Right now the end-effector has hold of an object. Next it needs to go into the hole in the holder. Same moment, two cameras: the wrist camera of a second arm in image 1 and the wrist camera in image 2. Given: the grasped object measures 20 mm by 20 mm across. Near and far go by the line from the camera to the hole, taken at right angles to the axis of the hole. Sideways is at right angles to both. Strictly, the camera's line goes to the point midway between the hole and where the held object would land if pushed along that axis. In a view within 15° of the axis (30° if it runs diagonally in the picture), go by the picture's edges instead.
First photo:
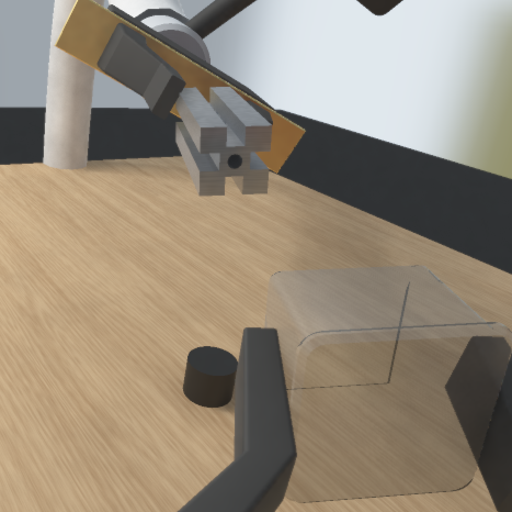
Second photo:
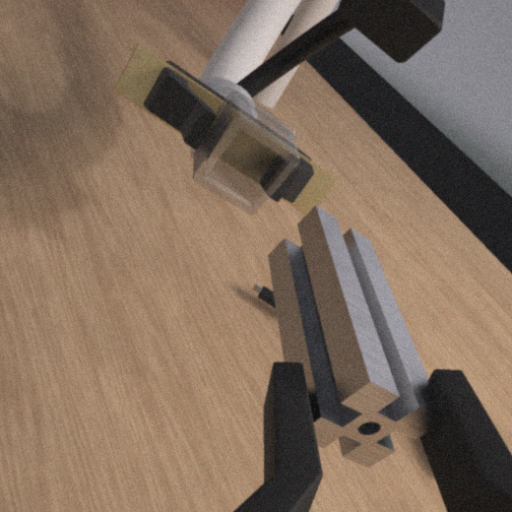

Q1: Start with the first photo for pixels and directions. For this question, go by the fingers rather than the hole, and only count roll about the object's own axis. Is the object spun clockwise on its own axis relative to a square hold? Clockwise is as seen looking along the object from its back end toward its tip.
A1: Yes
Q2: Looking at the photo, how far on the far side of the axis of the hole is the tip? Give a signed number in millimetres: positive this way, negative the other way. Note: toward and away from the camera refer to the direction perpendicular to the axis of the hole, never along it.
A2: -18
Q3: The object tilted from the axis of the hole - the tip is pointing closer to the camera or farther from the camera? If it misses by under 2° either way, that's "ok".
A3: ok
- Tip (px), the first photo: [234, 161]
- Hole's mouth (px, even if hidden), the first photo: [339, 337]
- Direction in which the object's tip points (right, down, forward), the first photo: [0.09, 0.41, -0.91]
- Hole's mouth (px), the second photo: [245, 169]
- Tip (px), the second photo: [318, 247]
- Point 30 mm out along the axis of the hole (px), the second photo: [250, 211]
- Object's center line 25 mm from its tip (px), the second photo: [335, 308]
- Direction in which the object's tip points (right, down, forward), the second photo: [0.01, -0.64, 0.77]
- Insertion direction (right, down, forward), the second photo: [0.01, -0.64, 0.77]
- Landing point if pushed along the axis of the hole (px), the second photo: [290, 148]
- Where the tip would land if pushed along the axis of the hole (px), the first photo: [305, 264]
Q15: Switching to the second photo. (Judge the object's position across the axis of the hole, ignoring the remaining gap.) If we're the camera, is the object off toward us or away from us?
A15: toward us
